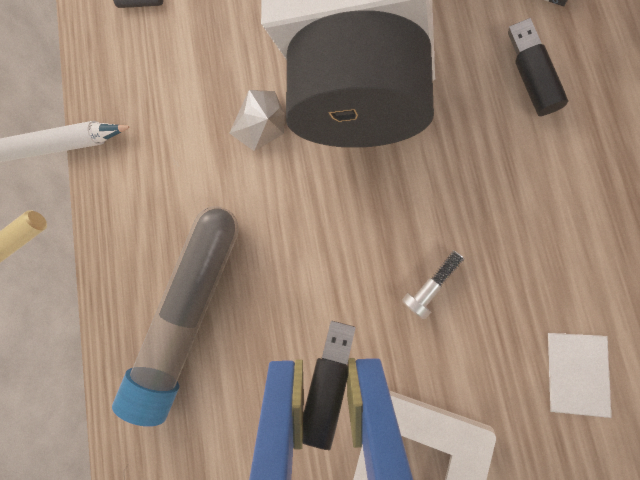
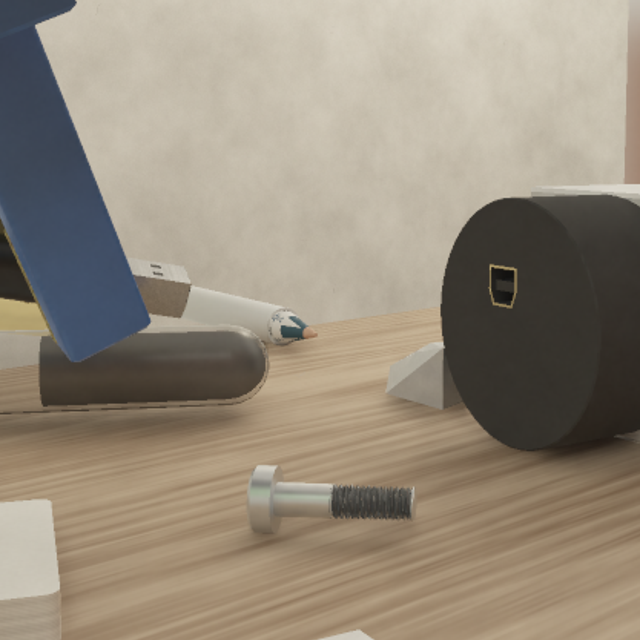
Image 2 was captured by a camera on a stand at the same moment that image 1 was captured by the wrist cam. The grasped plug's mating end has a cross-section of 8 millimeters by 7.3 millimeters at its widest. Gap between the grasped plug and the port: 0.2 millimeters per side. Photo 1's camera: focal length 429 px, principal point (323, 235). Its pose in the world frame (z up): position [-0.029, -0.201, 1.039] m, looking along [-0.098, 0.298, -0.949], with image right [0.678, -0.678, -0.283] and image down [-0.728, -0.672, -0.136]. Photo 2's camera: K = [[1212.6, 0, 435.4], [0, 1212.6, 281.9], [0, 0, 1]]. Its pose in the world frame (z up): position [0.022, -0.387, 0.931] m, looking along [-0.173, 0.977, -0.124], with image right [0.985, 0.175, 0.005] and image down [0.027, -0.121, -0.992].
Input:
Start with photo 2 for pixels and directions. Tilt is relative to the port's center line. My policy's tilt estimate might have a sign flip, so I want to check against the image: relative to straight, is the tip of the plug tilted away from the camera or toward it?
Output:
The tip is tilted toward the camera.
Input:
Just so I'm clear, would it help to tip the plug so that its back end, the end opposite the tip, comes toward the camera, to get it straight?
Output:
Yes
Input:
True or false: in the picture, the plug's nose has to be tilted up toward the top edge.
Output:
True
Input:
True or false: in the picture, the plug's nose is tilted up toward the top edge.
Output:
False
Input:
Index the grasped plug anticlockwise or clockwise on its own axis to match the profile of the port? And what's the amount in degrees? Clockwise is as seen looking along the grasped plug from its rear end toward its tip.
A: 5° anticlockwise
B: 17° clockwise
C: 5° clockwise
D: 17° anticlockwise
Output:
D
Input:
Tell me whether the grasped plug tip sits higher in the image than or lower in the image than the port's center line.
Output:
Higher
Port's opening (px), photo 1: (344, 115)
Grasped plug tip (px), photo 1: (342, 324)
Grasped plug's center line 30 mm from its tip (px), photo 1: (319, 421)
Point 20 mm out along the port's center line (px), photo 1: (344, 170)
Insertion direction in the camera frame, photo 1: [0.00, -0.99, 0.14]
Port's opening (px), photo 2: (502, 286)
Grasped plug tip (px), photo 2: (184, 293)
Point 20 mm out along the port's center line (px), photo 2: (425, 293)
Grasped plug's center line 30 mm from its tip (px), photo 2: (9, 266)
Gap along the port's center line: 72.3 mm
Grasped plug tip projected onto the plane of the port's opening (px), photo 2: (502, 269)
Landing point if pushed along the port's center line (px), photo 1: (341, 111)
